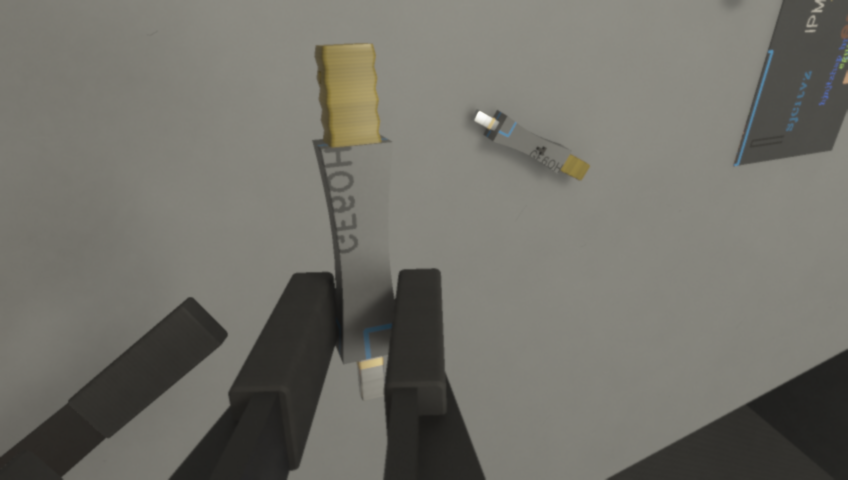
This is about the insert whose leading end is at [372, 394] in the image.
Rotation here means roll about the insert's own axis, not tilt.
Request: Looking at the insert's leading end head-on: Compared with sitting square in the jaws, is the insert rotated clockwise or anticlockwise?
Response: Clockwise
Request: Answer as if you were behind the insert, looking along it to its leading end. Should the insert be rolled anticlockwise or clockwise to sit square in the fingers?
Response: Clockwise
